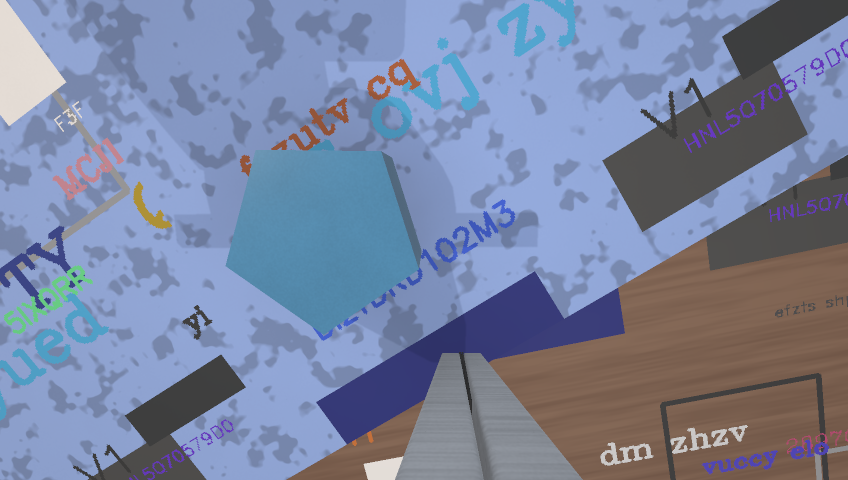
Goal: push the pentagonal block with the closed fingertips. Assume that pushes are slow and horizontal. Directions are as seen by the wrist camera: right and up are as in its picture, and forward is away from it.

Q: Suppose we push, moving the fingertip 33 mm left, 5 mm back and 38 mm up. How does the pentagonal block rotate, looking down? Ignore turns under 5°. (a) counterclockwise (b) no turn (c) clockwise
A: b
